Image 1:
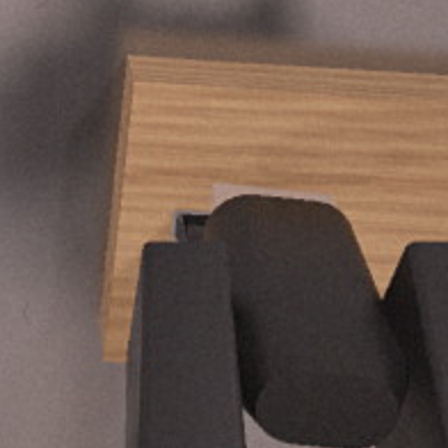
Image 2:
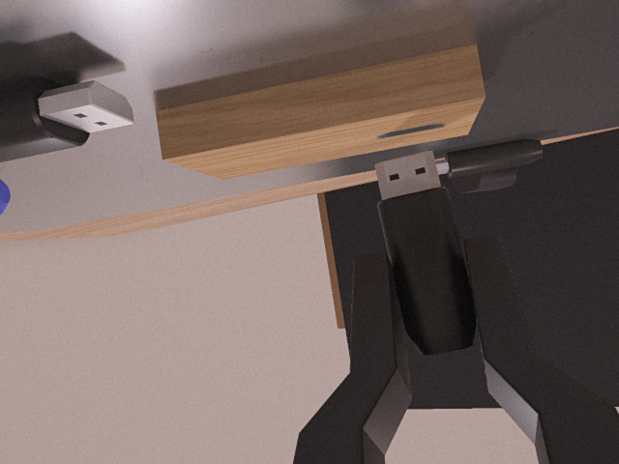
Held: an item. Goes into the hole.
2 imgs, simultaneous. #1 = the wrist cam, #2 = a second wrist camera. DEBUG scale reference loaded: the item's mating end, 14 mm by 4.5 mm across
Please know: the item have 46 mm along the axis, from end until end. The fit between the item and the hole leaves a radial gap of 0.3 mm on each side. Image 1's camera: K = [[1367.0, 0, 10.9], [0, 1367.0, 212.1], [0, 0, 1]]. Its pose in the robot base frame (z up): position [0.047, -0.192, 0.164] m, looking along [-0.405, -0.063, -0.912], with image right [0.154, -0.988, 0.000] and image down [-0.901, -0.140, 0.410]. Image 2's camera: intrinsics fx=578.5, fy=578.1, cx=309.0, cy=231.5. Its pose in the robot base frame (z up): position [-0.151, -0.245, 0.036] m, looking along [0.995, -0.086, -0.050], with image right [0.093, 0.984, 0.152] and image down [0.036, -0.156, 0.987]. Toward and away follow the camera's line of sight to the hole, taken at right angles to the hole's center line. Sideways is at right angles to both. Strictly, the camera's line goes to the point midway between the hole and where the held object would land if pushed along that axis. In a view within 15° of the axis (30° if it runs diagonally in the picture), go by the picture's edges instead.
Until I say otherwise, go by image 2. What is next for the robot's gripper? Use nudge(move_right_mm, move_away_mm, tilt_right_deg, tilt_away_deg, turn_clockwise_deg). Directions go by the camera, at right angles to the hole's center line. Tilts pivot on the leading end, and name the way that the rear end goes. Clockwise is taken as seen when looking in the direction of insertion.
nudge(2.7, -6.4, -3, 0, -1)
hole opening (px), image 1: x=233, y=235
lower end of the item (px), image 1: x=268, y=205
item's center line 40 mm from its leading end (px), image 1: x=317, y=376
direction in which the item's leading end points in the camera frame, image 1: [0.06, -0.40, 0.92]
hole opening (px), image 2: x=410, y=130
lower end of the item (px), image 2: x=403, y=157
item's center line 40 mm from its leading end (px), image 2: x=441, y=323
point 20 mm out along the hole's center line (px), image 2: x=425, y=217
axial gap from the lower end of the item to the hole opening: 4.8 mm
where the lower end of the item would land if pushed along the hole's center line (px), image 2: x=399, y=137
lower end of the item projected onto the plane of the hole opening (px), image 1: x=261, y=189

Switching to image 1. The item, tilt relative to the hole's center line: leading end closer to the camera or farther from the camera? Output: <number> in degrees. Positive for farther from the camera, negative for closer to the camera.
2

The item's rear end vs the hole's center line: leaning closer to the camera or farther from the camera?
closer
